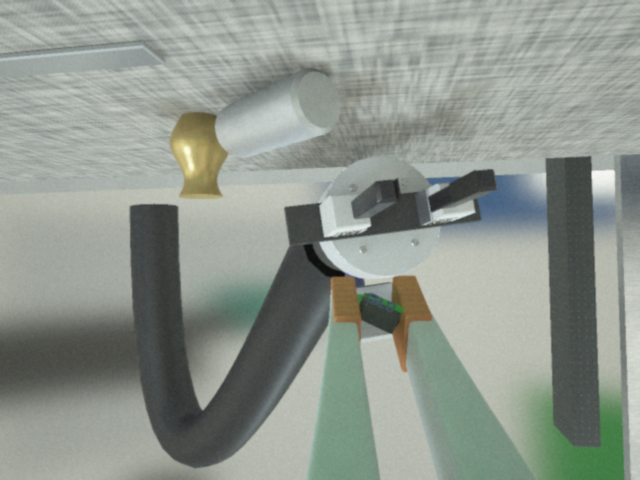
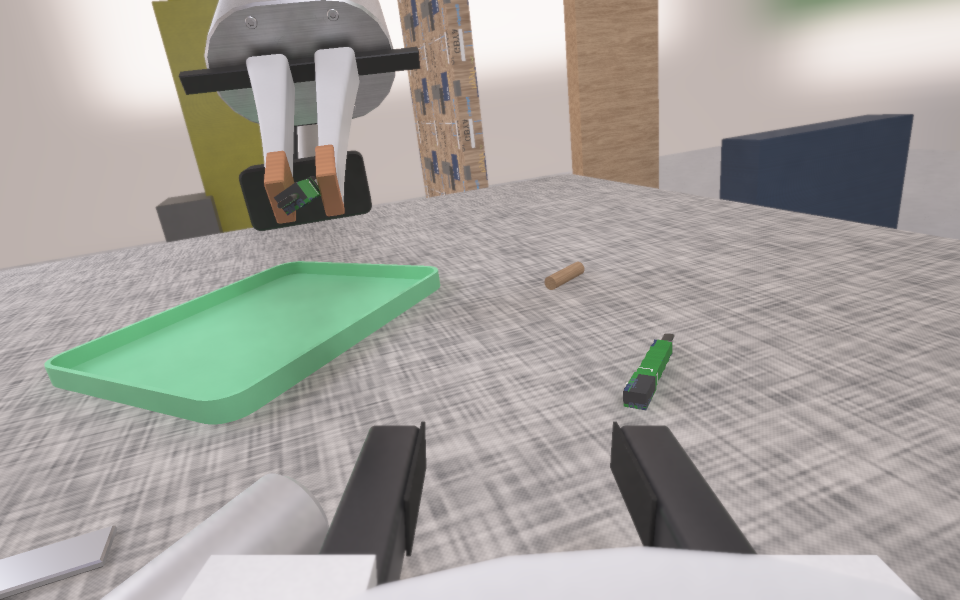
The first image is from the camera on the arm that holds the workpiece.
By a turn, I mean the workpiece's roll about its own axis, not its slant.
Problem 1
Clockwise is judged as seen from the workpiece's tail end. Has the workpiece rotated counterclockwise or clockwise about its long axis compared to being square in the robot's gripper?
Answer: clockwise
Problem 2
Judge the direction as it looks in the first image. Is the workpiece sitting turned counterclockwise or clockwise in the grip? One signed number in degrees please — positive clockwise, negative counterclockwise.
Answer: 26
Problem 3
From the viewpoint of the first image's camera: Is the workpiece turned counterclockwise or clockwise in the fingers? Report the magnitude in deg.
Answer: clockwise, 26°
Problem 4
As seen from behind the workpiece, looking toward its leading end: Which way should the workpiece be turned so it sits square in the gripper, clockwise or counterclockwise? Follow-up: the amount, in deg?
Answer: counterclockwise, 26°
